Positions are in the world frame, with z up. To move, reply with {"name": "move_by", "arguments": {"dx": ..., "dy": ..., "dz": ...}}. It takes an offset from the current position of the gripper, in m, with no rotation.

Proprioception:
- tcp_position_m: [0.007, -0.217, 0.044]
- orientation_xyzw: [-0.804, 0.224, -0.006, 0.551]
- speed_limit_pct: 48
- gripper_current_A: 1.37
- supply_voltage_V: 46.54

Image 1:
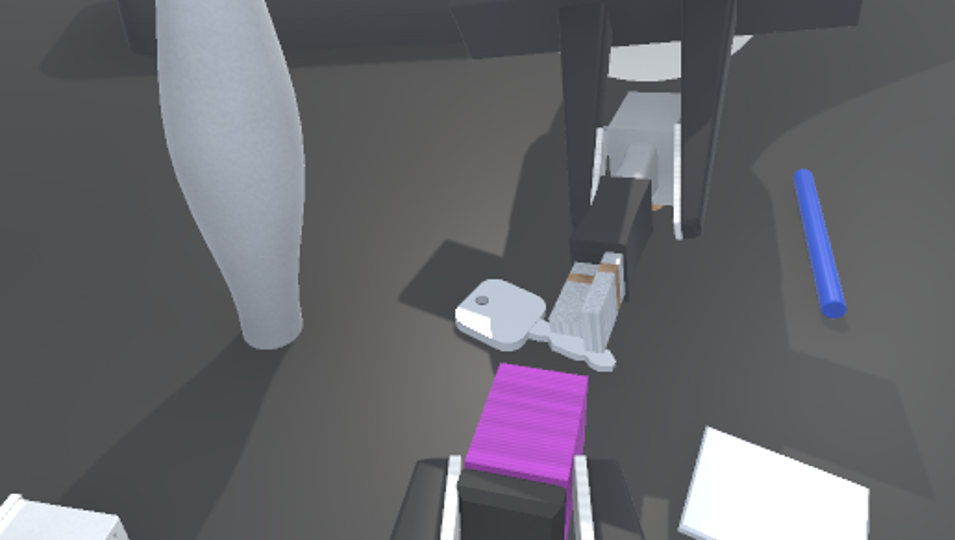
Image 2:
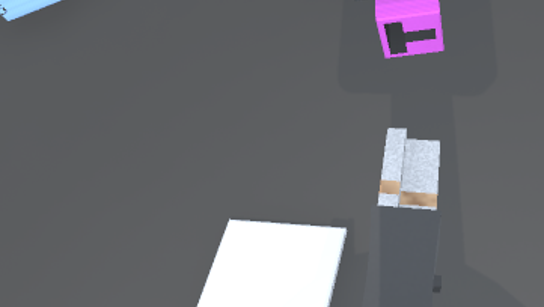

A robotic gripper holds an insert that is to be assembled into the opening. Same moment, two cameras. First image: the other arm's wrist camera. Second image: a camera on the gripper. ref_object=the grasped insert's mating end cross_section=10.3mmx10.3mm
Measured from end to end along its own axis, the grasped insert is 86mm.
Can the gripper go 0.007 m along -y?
{"name": "move_by", "arguments": {"dx": 0.000, "dy": -0.007, "dz": 0.000}}
